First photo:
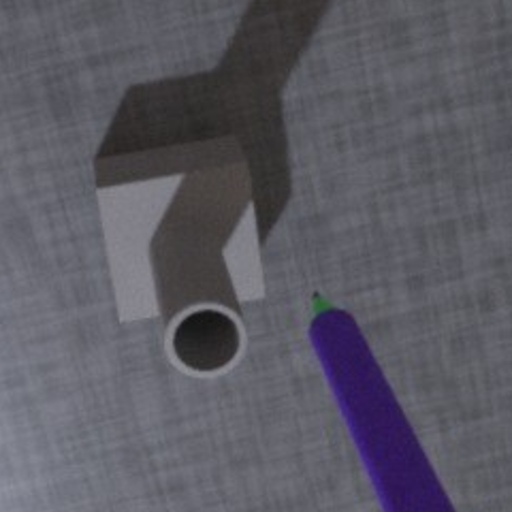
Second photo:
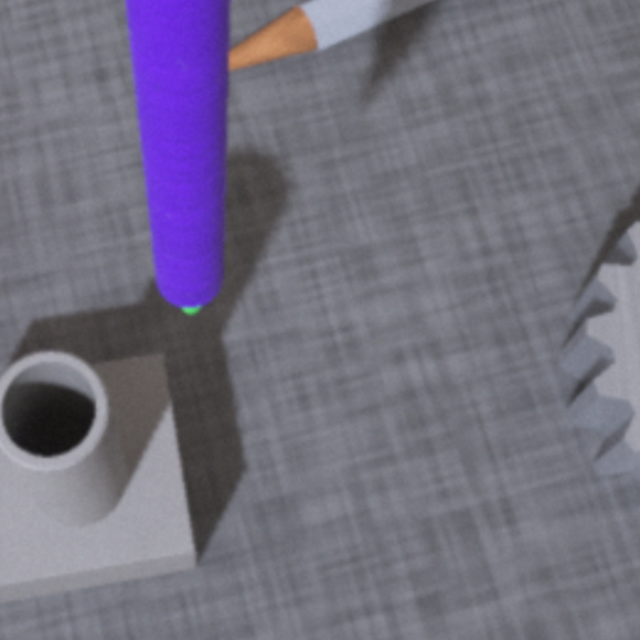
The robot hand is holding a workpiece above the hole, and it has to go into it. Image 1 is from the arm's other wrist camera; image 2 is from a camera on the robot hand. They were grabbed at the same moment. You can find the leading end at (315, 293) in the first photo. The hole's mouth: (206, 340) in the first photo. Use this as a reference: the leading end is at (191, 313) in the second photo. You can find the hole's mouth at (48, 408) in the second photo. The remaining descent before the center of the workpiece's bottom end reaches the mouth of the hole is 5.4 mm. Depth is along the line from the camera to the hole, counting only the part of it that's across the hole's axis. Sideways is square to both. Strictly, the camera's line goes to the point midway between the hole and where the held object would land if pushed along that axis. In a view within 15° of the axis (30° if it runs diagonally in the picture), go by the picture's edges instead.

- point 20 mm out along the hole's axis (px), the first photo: (218, 386)
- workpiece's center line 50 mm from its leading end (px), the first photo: (375, 419)
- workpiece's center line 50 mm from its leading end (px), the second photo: (185, 180)
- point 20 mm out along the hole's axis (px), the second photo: (32, 372)
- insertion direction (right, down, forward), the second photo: [0.01, 0.42, 0.91]
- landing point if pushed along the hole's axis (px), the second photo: (191, 323)
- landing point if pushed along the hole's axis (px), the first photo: (310, 282)
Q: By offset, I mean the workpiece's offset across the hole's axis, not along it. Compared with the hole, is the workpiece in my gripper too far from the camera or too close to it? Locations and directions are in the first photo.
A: It's too close to the camera.
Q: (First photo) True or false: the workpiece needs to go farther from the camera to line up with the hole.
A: True
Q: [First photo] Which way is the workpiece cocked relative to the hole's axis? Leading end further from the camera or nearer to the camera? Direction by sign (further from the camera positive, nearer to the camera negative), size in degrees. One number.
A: 0
